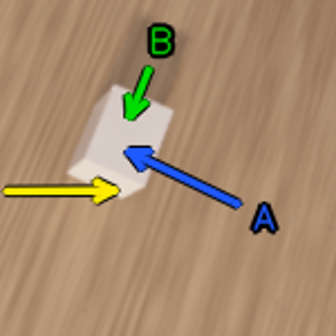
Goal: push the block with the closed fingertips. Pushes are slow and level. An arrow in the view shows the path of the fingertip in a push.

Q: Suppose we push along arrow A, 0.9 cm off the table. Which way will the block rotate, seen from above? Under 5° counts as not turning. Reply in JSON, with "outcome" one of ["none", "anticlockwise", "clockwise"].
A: {"outcome": "none"}

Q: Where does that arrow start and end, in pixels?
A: From (237, 204) to (129, 152)
